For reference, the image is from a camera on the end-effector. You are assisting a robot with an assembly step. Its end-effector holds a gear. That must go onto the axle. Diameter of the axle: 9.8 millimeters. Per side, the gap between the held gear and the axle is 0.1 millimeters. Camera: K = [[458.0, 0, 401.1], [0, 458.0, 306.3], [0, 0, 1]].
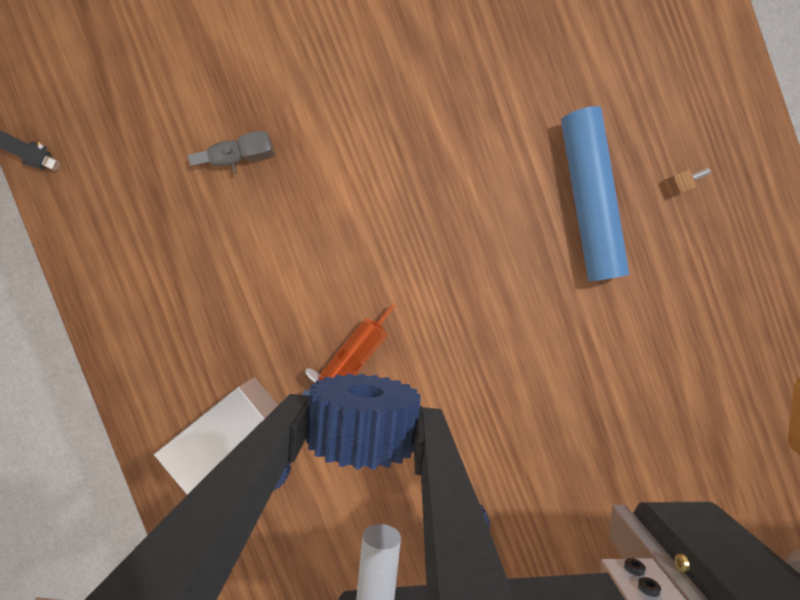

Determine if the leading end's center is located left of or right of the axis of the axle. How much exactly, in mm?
left, 8 mm
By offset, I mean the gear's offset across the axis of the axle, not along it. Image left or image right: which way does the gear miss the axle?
Image left
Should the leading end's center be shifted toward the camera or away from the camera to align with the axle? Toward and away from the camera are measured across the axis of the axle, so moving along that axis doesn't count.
toward
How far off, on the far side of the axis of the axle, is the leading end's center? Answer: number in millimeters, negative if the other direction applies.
17
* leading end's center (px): (361, 441)
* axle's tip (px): (381, 536)
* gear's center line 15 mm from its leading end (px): (365, 391)
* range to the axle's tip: 13.1 cm
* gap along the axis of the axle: 17 mm
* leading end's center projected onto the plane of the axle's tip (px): (356, 496)
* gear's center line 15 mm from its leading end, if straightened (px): (365, 391)
